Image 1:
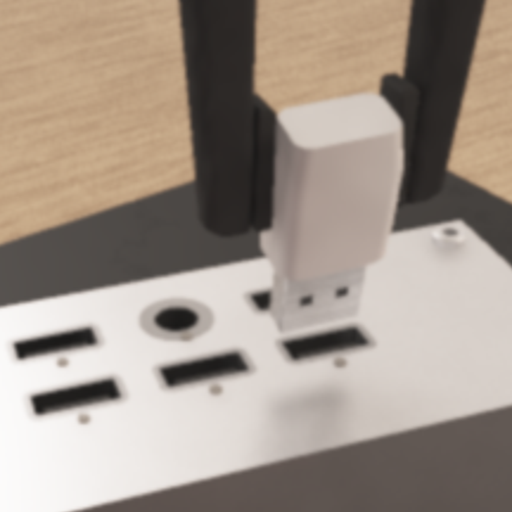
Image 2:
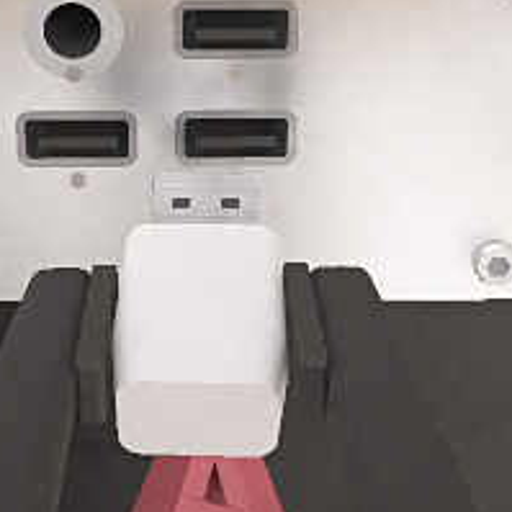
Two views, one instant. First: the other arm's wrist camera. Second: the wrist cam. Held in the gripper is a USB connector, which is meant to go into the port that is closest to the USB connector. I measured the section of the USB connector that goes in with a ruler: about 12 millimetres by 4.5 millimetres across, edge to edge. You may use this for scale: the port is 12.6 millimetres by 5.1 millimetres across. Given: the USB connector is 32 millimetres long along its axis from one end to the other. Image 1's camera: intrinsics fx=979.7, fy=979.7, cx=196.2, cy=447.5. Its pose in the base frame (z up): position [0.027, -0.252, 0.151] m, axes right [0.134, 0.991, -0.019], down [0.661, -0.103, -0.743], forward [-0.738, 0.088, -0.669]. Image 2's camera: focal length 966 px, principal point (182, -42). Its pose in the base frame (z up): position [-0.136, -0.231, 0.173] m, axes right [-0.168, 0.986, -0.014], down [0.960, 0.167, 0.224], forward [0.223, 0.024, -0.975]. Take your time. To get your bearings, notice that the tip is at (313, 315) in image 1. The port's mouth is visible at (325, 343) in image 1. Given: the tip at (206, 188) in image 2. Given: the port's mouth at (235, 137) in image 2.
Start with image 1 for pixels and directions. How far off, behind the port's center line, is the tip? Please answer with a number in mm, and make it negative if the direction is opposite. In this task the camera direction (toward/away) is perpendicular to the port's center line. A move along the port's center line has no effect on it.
-4.1
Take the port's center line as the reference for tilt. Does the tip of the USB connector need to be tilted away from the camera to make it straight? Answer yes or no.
no
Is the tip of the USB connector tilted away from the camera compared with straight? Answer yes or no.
yes
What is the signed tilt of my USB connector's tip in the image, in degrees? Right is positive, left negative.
-2°
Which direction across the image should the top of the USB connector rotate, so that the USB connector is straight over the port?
Left
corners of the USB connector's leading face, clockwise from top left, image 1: (269, 314), (346, 295), (358, 316), (280, 335)
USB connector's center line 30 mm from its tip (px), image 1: (337, 134)
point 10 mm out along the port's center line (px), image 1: (330, 286)
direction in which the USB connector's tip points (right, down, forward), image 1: [0.00, 0.61, 0.79]
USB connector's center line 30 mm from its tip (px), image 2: (197, 401)
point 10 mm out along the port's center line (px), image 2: (239, 174)
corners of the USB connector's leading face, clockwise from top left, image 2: (154, 171), (259, 172), (259, 205), (155, 203)
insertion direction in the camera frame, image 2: [0.01, -0.22, 0.97]
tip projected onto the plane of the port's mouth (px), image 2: (206, 159)
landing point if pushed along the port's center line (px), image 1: (310, 358)
